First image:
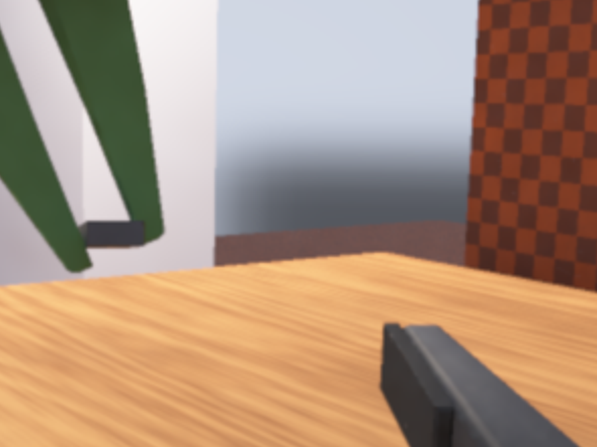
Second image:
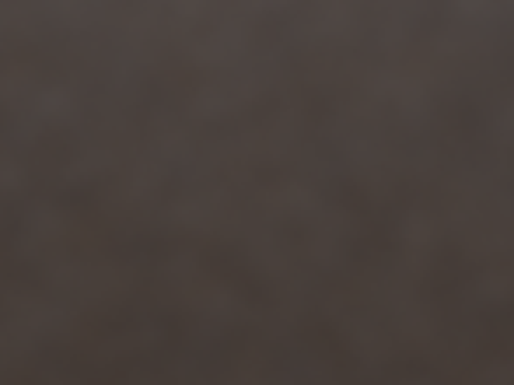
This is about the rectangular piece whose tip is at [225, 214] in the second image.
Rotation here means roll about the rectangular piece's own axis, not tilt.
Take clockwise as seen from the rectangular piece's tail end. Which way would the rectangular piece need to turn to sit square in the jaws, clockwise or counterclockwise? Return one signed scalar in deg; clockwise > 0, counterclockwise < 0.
22.1

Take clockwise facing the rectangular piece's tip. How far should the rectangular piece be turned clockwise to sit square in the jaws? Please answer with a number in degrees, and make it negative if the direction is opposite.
-22.1

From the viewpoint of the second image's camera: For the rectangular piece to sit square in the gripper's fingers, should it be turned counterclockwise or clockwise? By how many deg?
22.1 degrees clockwise

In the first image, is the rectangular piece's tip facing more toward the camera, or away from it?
toward

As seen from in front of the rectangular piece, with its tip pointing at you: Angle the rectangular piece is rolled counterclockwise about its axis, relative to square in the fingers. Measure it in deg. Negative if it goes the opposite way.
-22.1
